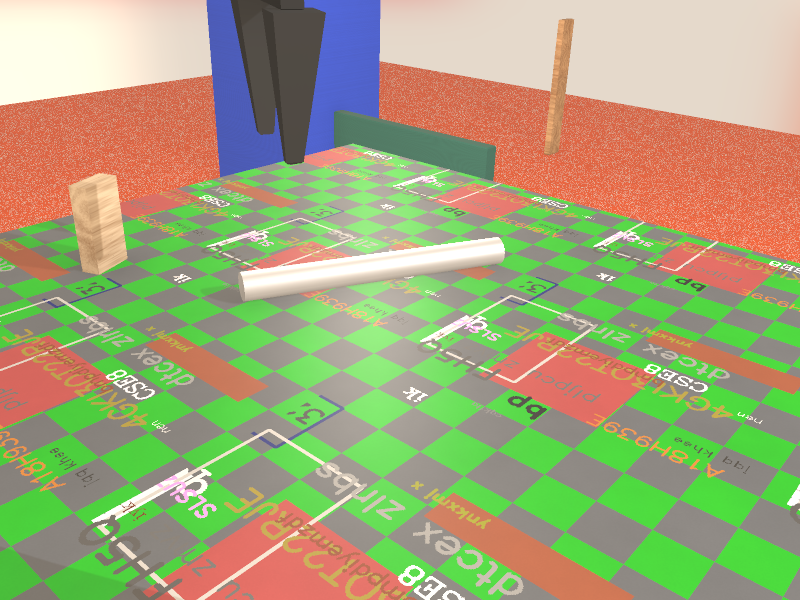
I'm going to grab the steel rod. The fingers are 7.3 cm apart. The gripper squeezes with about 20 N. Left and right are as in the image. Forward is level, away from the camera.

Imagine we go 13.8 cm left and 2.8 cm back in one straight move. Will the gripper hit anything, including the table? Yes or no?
No
